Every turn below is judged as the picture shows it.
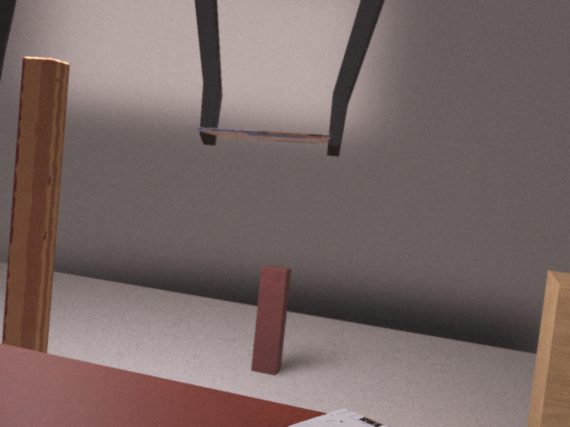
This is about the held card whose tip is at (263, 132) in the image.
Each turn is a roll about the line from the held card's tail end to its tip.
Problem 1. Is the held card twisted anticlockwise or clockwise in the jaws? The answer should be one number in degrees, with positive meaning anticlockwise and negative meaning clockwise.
1.8
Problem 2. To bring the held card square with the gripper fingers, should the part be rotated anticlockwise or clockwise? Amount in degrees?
1.8 degrees clockwise
